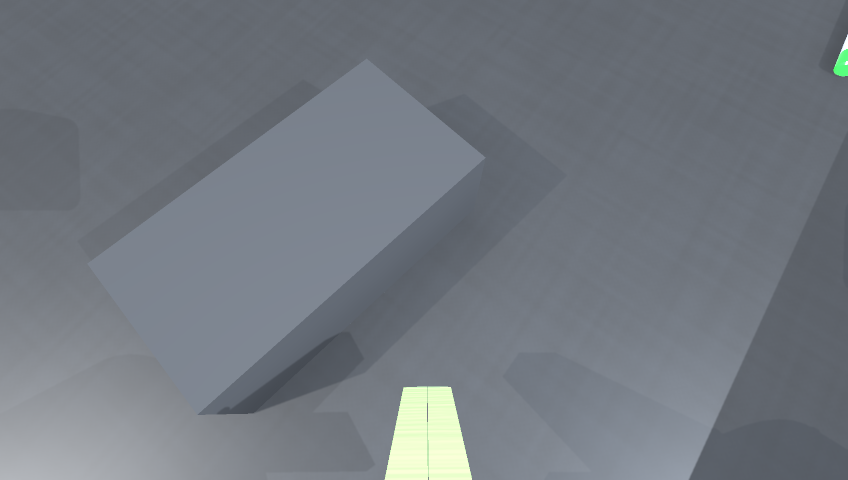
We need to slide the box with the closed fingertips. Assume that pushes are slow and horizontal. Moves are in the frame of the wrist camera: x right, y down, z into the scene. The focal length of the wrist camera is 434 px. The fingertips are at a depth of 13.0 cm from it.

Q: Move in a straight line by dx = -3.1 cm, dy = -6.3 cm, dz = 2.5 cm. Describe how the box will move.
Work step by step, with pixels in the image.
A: The push goes from (427, 396) to (341, 193).
In the image, it goes mostly up.
The center of mass is at (311, 232). Projected to the push's height, it's at (299, 213).
The push's line passes right of the center of mass.
Pushing up, right of the center of mass, turns it counterclockwise.
Answer: It slides, and turns counterclockwise by about 25° (seen from above).
